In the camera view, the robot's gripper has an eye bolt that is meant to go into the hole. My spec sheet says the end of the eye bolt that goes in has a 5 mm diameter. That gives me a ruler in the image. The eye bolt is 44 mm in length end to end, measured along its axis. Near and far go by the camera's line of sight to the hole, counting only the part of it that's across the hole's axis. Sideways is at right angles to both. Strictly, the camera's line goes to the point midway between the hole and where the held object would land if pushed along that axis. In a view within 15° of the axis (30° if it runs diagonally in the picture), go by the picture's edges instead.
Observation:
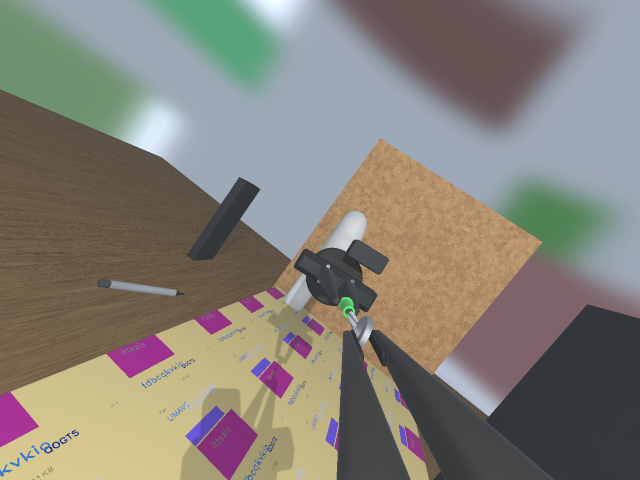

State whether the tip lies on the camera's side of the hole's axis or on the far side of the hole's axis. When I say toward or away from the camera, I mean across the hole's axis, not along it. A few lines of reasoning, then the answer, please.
Tip at [350, 315], hole at [349, 312]
Gap along the axis ≈ 17.2 mm
Pushed straight in, it lands at [347, 308]
Its miss has a component of 4.3 px towards the camera
Scale that way ≈ 1.48 px/mm
Offset = 4.3 / 1.48 = 2.9 mm
=> Camera's side
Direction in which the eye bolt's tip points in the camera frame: [-0.01, 0.01, 1.00]
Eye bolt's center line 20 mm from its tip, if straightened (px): [355, 325]
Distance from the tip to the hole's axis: 2.9 mm
